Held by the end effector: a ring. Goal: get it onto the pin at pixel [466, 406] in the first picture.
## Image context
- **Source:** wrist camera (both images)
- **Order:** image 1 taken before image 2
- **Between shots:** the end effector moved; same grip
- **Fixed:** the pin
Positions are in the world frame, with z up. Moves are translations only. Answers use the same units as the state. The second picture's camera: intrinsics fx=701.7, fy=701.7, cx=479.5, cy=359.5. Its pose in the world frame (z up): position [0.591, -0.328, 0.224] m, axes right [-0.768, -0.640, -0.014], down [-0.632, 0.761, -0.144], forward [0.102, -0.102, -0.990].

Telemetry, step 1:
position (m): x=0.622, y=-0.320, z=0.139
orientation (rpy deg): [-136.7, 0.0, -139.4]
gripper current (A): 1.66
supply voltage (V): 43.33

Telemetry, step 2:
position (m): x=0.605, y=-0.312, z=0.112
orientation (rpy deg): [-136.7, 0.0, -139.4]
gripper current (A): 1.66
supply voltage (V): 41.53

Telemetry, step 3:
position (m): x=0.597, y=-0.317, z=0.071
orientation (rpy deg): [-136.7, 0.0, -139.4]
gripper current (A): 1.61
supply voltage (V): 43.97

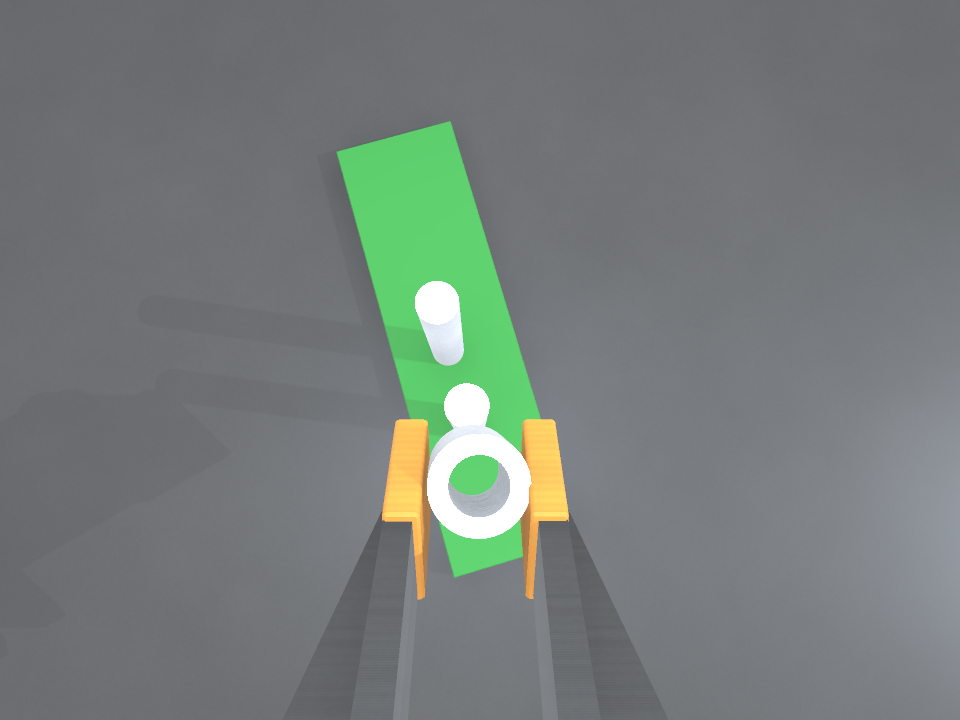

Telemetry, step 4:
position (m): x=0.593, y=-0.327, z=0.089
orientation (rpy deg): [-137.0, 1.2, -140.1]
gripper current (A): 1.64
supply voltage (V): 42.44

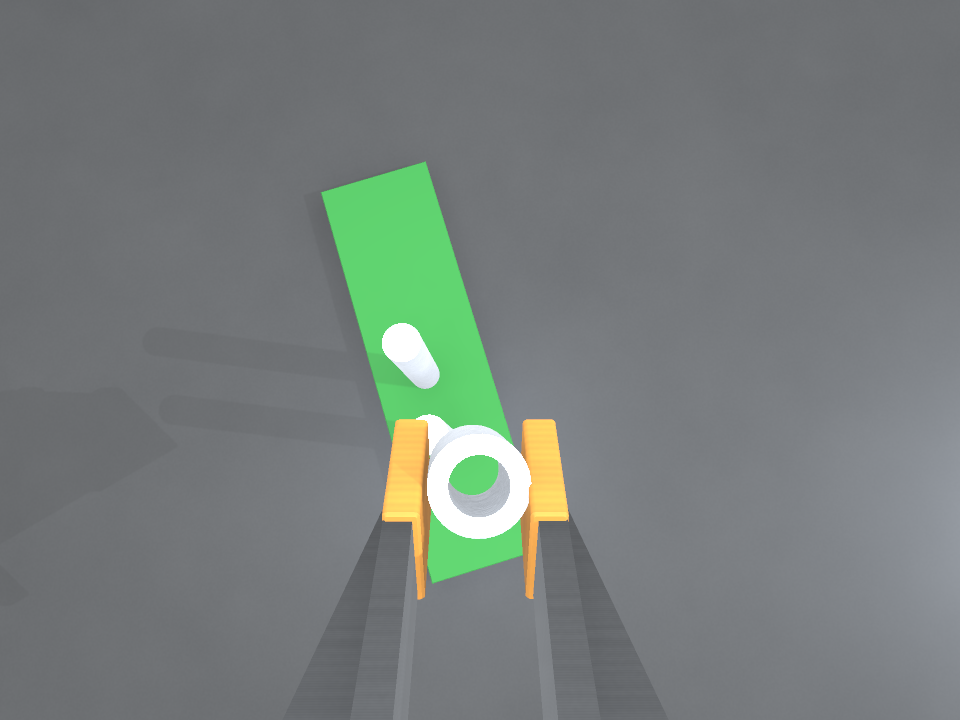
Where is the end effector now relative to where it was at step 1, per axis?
x=-0.029, y=-0.007, z=-0.050

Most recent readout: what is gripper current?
1.64 A
